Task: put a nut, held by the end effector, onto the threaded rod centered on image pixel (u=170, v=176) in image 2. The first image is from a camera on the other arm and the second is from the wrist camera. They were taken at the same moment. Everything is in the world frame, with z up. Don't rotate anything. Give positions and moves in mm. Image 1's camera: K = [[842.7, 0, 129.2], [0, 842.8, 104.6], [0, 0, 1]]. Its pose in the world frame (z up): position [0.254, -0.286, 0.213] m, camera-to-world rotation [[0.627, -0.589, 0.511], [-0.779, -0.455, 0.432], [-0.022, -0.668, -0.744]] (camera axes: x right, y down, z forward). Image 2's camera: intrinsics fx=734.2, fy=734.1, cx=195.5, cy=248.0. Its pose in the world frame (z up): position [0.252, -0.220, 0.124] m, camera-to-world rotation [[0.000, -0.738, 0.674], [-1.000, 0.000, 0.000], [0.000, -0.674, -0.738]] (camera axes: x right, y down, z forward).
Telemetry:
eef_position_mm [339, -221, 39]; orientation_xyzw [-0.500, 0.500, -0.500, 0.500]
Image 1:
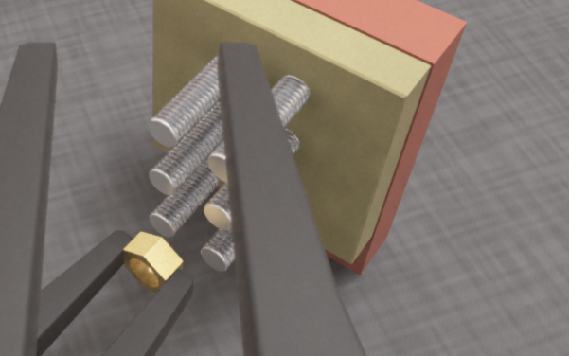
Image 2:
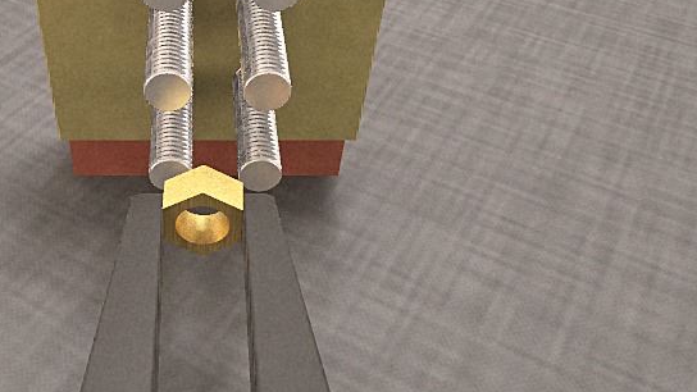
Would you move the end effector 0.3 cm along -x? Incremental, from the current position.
[-3, 0, 0]

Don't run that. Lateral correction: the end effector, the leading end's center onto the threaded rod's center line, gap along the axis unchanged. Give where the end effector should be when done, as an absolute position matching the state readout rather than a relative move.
[339, -215, 37]
